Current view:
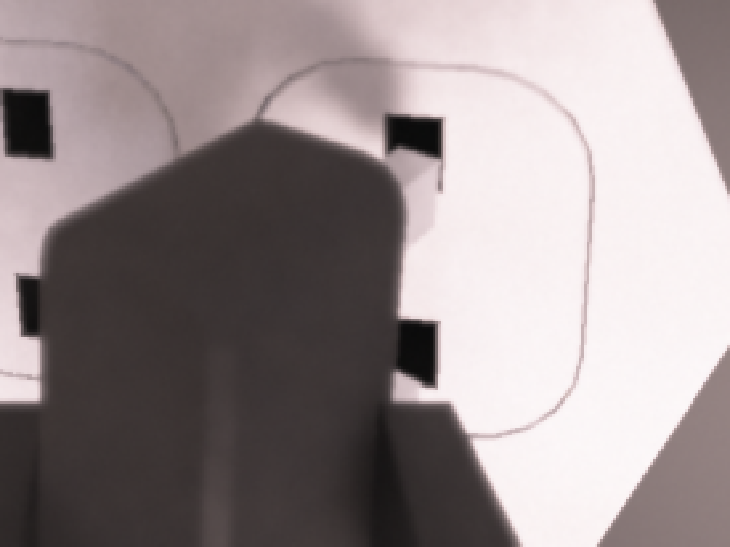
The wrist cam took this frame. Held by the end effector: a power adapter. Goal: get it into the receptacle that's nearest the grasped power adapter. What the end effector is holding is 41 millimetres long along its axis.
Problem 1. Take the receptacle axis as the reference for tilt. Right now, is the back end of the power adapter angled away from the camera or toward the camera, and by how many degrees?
Toward the camera, 4 degrees
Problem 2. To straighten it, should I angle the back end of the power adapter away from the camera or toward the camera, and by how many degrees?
Away from the camera, 4 degrees
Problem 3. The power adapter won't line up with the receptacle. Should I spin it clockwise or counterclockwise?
Spin it 2° counterclockwise.
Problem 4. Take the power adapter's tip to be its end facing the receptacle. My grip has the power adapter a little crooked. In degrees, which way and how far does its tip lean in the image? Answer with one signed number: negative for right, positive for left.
-25°
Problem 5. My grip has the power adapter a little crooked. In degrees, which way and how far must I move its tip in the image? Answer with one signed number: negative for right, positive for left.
25°
